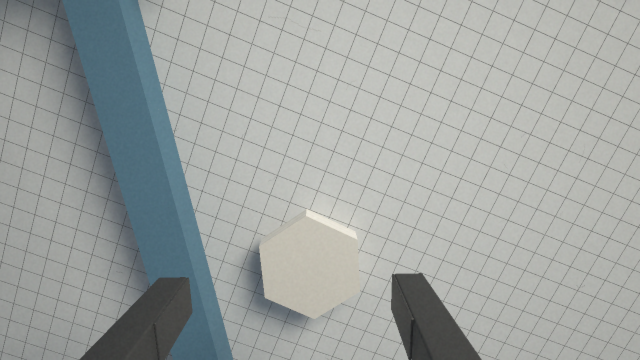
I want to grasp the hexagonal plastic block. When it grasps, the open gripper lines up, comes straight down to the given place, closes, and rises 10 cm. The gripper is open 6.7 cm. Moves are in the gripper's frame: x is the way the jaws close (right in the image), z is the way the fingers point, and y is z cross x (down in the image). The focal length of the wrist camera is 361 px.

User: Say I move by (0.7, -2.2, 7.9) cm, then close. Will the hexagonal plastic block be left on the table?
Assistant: Yes

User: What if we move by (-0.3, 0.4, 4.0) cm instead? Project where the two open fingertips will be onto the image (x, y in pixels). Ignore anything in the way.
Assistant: (216, 254) and (366, 252)

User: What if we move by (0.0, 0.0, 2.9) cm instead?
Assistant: (215, 257) and (377, 254)

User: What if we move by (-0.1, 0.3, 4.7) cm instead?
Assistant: (223, 246) and (368, 243)

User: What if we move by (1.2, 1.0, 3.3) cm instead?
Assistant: (246, 275) and (402, 272)
